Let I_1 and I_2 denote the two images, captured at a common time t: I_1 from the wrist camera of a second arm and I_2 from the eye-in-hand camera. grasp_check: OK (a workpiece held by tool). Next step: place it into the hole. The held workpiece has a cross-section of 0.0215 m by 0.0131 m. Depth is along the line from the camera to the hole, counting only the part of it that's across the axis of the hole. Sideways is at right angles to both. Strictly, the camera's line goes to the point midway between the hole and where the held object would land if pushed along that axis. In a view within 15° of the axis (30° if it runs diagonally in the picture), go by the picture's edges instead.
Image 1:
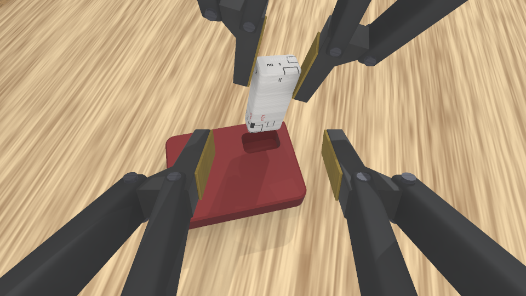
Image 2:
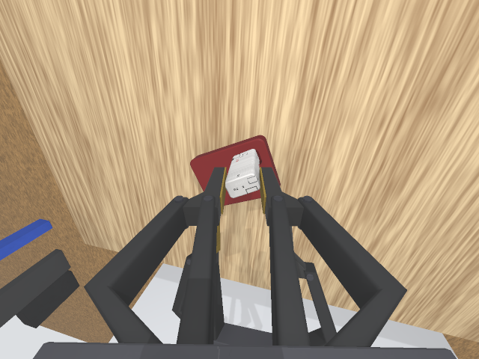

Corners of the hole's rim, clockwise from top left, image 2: (233, 155), (257, 148), (263, 164), (239, 170)
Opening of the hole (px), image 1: (260, 140)
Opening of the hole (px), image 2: (248, 160)

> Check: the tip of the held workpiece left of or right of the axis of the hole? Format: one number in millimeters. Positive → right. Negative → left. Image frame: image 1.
0.9
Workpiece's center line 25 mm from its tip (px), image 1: (269, 98)
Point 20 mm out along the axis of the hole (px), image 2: (244, 168)

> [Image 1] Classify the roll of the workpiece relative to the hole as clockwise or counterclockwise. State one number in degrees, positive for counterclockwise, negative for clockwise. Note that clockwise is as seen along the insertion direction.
2.0

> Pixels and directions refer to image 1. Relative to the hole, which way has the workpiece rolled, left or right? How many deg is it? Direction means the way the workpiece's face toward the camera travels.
Right, 2.0°

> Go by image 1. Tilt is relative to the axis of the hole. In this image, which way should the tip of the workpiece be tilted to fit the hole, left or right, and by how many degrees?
Right, 8.0 degrees
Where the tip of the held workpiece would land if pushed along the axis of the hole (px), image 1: (262, 133)
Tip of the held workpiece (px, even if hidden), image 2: (246, 158)

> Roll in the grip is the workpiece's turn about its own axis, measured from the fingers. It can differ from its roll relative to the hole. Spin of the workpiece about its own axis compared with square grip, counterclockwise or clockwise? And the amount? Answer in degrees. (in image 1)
Counterclockwise, 22.9°
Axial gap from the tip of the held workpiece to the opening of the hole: 11.8 mm

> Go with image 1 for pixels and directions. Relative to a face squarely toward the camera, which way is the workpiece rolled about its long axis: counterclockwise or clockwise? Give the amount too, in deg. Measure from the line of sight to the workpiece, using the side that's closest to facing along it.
Counterclockwise, 27.0°
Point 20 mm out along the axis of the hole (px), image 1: (261, 123)
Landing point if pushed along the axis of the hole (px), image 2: (248, 154)
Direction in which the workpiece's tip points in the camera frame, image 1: [-0.15, 0.49, 0.86]
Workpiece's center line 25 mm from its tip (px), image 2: (244, 170)

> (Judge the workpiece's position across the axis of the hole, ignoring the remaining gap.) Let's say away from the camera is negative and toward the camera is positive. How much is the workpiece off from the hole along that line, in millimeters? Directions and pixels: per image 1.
-5.7 mm

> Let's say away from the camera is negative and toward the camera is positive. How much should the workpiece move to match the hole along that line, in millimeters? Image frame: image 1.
+5.7 mm
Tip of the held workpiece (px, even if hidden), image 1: (262, 123)
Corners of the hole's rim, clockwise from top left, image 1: (240, 134), (275, 127), (281, 147), (244, 154)

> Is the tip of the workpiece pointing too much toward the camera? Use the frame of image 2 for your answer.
No

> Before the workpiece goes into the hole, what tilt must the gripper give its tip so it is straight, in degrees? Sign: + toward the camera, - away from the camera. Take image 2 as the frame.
+3.5°
